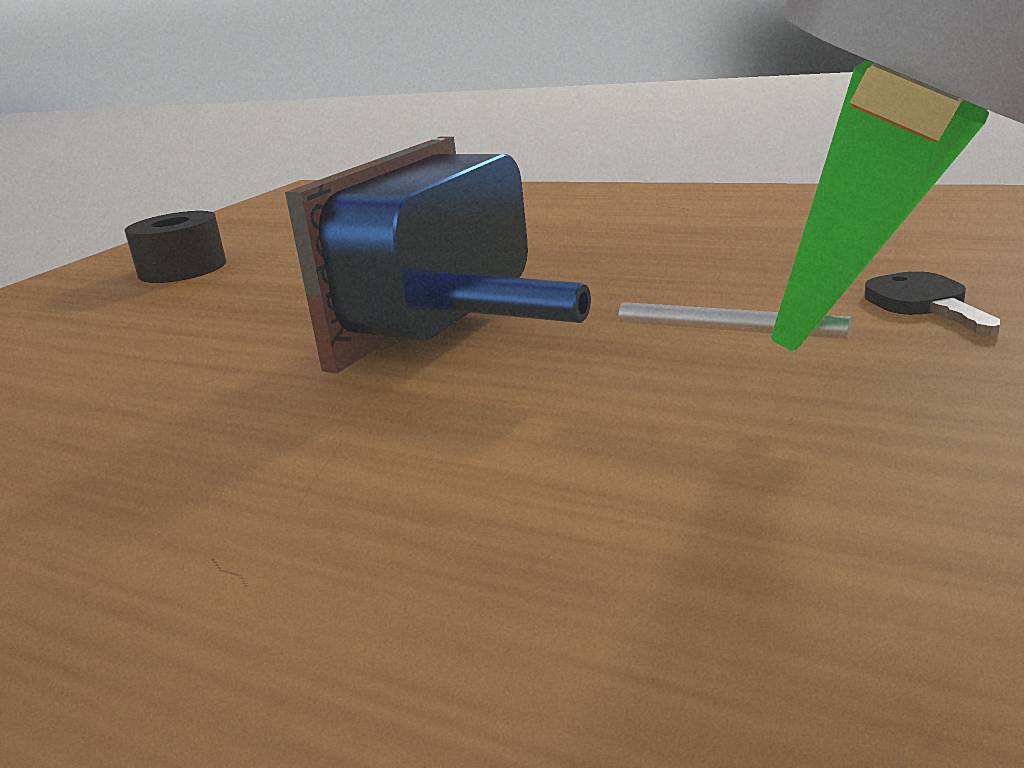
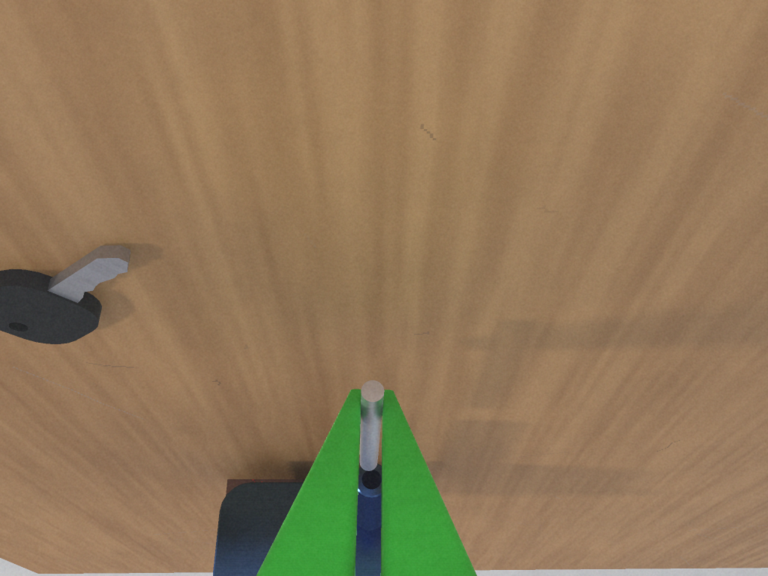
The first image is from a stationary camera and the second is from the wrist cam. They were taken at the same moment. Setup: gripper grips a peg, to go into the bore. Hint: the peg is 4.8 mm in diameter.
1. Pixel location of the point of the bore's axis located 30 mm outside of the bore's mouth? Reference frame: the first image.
(703, 313)
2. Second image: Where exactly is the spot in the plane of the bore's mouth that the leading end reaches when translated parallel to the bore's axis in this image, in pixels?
(368, 472)
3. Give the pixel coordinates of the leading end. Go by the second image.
(368, 462)
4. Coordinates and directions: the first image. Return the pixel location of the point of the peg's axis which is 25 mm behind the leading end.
(725, 319)
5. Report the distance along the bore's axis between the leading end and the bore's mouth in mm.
9.8 mm
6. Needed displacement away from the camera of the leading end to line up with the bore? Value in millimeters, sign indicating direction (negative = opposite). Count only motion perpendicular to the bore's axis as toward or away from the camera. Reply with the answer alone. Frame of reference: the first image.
-1.6
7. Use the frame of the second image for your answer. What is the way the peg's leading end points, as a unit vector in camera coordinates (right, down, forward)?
[-0.03, 0.49, 0.87]
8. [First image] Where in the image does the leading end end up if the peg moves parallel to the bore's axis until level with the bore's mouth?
(585, 308)
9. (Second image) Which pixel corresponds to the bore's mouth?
(371, 479)
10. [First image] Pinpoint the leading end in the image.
(622, 312)
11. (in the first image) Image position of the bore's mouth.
(583, 303)
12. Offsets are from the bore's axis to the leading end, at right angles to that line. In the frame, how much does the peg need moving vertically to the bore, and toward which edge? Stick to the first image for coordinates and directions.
1.4 mm, toward the top edge
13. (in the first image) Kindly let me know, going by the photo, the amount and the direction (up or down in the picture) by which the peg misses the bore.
Down, 1.4 mm
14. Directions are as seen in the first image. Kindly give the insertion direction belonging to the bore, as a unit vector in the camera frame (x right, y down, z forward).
[-0.87, -0.12, 0.48]
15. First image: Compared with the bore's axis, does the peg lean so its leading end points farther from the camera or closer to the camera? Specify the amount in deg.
0.7° farther
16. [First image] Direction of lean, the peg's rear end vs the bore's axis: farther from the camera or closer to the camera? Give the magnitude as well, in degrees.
0.7° closer
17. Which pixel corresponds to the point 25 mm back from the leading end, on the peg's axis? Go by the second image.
(370, 432)
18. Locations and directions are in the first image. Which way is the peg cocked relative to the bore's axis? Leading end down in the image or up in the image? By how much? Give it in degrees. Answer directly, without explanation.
1.0° down
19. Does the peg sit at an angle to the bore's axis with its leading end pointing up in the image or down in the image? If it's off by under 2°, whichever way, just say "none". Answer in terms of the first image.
none
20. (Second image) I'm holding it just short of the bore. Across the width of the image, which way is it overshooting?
To the left.
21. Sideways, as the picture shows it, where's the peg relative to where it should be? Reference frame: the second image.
Too far left
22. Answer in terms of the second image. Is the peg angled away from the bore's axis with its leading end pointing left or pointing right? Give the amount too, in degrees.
0.4° left
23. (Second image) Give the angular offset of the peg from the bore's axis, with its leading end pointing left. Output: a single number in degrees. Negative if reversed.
+0.4
